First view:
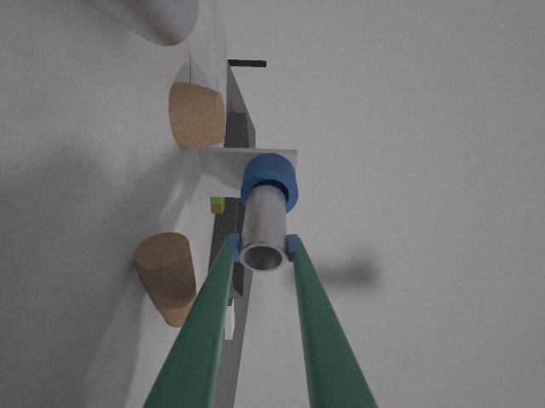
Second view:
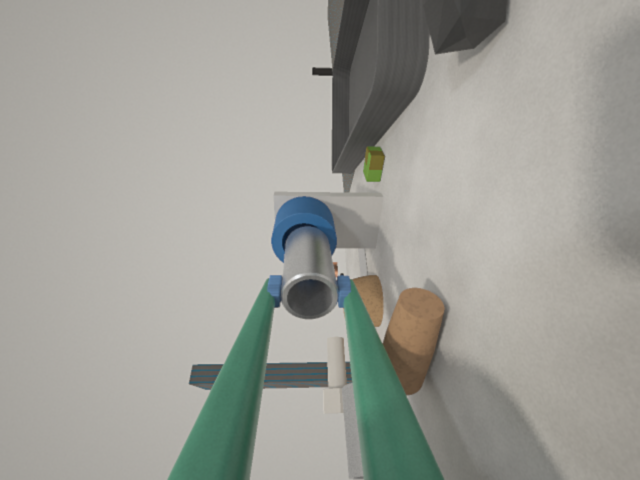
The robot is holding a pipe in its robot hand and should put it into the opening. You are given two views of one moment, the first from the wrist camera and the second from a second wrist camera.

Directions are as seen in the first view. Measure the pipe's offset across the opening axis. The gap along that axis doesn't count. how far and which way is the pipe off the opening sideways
2.1 mm left

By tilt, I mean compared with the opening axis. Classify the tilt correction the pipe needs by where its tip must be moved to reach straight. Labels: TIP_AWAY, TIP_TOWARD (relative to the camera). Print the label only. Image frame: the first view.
TIP_AWAY
